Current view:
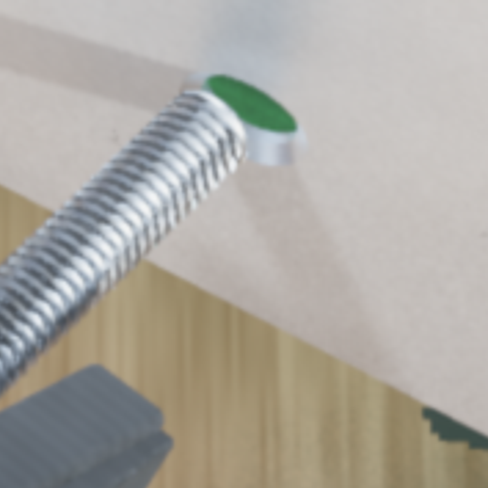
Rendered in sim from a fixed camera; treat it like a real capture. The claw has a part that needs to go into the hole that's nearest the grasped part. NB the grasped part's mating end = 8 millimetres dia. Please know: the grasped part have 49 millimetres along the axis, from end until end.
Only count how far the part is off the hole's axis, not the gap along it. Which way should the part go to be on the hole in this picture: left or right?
right
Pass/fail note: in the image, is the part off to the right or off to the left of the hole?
Off to the left
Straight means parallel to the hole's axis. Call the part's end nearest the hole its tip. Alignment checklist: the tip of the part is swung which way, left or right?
right
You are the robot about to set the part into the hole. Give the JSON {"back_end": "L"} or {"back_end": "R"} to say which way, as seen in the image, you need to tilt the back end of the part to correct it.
{"back_end": "R"}
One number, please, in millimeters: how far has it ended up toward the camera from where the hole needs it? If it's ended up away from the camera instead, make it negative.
+1 mm
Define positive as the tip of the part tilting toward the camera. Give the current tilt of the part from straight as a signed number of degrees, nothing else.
-9.7
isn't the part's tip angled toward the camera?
no
